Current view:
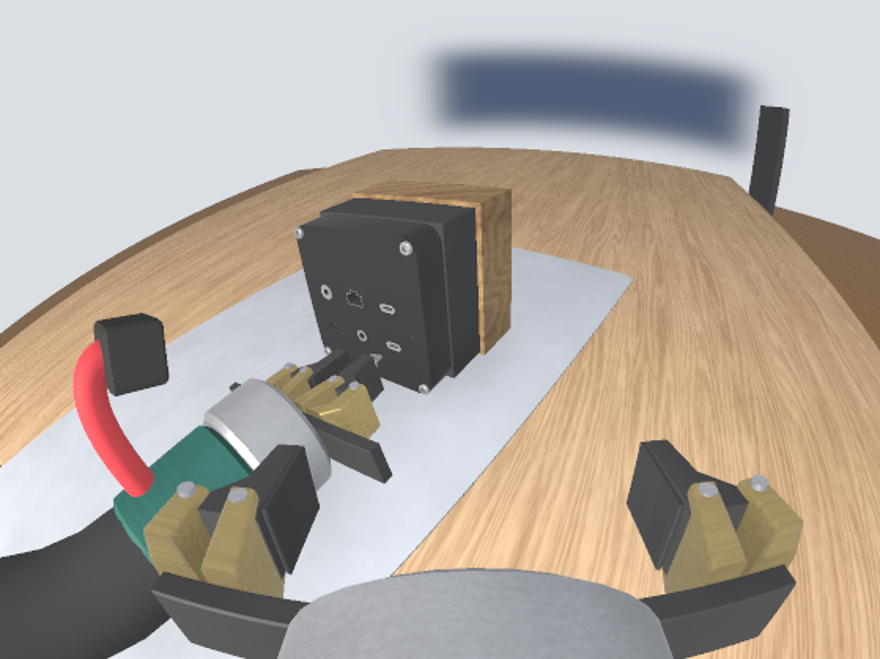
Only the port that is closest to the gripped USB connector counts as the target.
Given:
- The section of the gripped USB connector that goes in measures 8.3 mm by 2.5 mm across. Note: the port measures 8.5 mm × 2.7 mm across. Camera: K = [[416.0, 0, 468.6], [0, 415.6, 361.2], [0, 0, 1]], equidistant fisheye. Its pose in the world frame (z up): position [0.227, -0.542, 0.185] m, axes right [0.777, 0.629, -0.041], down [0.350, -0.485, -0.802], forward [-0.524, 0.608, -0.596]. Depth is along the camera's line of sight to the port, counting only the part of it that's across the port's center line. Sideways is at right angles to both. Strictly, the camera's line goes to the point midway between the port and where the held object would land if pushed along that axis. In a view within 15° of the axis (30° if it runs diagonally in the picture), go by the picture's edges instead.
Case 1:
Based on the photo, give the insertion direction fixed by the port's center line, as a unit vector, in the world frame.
[-0.14, 0.99, 0.00]

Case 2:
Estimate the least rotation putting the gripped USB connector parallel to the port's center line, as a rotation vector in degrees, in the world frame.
[3, 0, -5]

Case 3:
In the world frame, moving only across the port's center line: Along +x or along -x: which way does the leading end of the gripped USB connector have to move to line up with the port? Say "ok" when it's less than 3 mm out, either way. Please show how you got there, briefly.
Move down in the image ≈ 1.8 mm, along [0.67, 0.09, -0.74]
Move farther from the camera ≈ 1.8 mm, along [-0.73, -0.10, -0.68]
x: 1.8 × 0.67 + 1.8 × -0.73 = -0.1 mm
Final answer: ok

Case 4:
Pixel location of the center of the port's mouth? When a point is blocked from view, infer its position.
(393, 346)

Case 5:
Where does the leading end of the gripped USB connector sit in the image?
(376, 355)

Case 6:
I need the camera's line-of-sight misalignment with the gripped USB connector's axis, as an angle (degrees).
51

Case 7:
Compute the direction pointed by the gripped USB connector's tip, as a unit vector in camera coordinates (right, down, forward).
[0.45, -0.51, 0.73]

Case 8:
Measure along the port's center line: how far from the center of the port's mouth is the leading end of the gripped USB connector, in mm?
14.7 mm

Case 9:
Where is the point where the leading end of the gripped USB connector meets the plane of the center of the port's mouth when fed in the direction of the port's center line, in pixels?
(393, 342)
